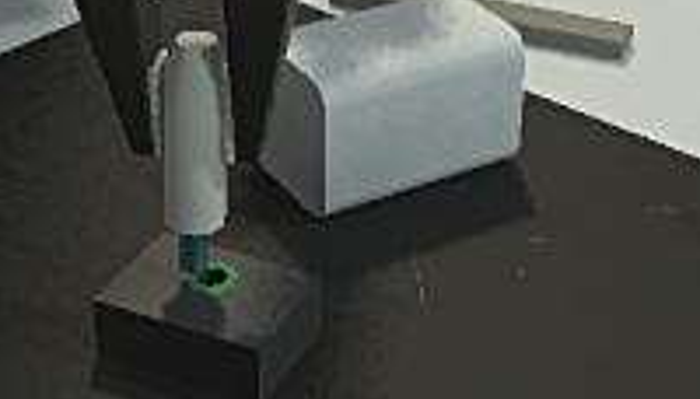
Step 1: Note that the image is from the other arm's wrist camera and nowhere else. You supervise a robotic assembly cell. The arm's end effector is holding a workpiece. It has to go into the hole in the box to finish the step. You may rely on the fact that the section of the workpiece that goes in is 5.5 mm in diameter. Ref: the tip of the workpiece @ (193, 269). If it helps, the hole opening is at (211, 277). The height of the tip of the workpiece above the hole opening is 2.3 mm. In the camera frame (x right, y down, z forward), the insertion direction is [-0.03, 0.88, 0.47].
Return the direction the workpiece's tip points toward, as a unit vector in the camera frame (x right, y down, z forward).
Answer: [-0.07, 0.89, 0.44]
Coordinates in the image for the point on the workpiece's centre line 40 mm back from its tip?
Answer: (196, 80)
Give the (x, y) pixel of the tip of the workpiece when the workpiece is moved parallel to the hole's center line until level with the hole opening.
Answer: (194, 278)
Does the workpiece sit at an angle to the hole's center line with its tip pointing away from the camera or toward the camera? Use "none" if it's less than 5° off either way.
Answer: none
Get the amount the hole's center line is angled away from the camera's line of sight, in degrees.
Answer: 55°
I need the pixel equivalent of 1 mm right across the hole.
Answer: 5.3
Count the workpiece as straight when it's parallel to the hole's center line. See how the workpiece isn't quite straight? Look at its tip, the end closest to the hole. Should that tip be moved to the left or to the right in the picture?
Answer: Right
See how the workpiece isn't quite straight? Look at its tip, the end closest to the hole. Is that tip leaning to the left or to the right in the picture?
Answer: Left
